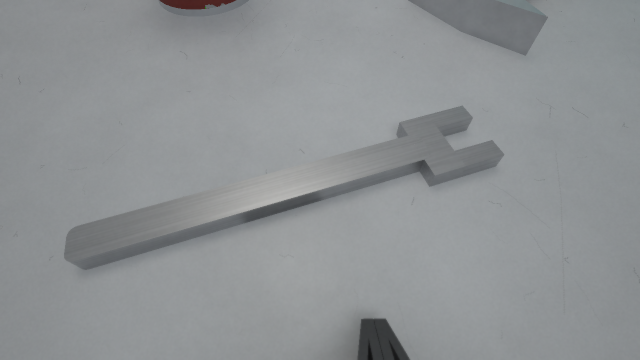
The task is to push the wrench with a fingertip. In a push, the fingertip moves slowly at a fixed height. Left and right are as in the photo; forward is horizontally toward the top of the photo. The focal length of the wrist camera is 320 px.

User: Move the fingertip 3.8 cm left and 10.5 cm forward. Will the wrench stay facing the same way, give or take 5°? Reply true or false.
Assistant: false
